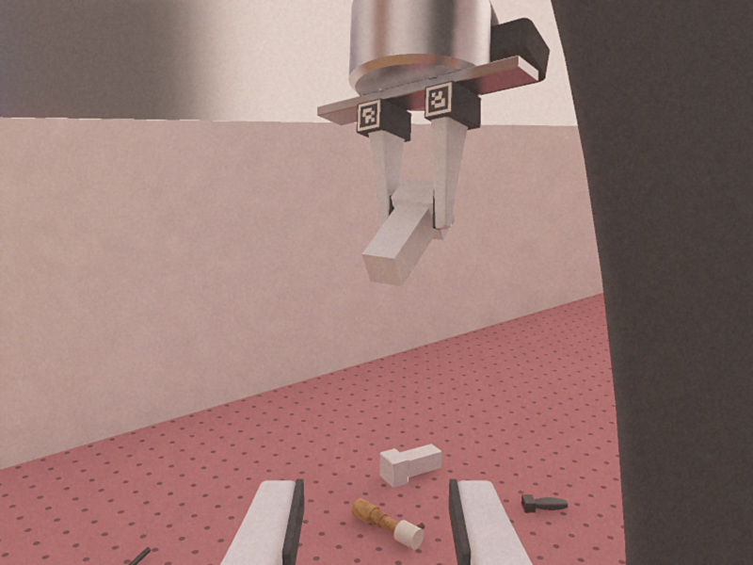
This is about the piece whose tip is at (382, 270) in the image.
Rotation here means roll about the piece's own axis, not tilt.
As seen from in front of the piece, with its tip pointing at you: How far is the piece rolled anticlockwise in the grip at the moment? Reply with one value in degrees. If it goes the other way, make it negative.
-13.2
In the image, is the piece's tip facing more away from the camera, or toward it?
Toward
